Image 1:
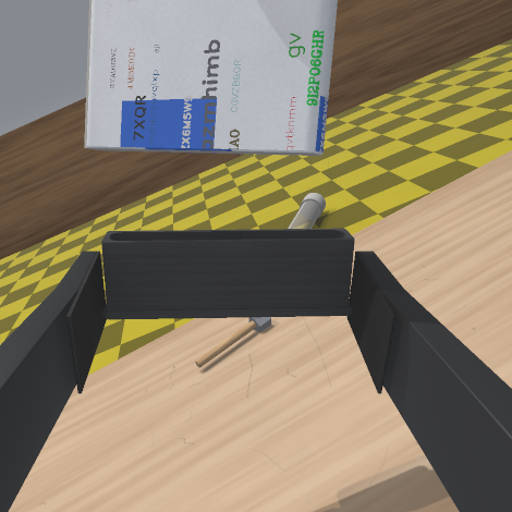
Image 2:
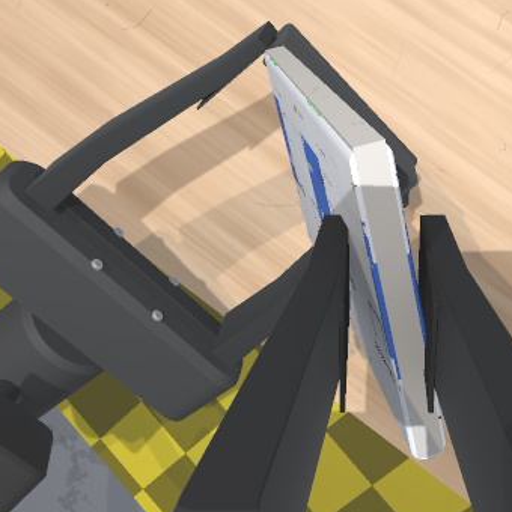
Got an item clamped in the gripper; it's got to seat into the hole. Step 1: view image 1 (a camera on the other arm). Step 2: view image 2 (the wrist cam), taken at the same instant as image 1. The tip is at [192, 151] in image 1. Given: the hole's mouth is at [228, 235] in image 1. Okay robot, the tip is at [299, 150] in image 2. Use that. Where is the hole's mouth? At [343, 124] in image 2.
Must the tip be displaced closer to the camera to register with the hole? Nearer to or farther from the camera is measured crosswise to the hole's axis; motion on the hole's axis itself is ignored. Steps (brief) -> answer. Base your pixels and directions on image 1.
Image 1: tip at [192, 151], hole at [228, 235]
Image 2: tip at [299, 150], hole at [343, 124]
Let g be the gap along the axis, d the offset away from image 1's camera, and s the offset to the right in image 1
s ≈ -9.6 mm
In image 1 it looks 21.6 mm out along the axis: 0.96 g + 0.29 d + 0.01 s = 21.6
In image 2 it looks -14.8 mm across the axis (right is positive): 0.74 d + 0.67 s = -14.8
Solving: g = 26.0 mm, d = -11.3 mm
Answer: no
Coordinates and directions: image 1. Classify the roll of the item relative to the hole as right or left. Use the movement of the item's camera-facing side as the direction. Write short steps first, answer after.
Across its tip, its midline runs from [92, 149] to [319, 154]
Matched to the hole, that would run from [59, 141] to [322, 161]
So it's rolled about 31° left
Answer: left
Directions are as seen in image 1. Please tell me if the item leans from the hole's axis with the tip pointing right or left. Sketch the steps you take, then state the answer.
Tip at [192, 151]
30 mm back along its center line: [200, 30]
If it were straight, that would be at [190, 24]
The difference has a component of 9.1 px right
At about 4.07 px/mm, that's 9.1 / 4.07 = 2.2 mm
Its back end leans asin(2.2 / 30) = 4° that way, so its tip points left
Answer: left
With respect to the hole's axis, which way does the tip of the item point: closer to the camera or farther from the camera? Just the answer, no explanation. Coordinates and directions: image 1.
closer
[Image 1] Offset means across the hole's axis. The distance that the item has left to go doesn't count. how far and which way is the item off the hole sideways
9.6 mm left
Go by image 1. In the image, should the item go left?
No
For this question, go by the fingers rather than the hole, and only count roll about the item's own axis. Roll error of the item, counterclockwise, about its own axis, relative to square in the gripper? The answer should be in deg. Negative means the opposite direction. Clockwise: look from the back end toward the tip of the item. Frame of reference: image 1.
11
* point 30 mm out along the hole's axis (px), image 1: [228, 131]
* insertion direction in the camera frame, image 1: [0.00, 0.93, 0.36]
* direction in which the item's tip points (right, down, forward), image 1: [-0.07, 0.99, 0.14]
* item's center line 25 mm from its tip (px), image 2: [312, 170]
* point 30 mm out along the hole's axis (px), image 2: [343, 153]
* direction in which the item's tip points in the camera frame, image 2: [-0.25, -0.35, 0.90]
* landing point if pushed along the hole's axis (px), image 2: [303, 125]
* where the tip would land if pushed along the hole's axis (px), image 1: [194, 247]
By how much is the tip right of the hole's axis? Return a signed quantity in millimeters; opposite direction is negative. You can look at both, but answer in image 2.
-14.7
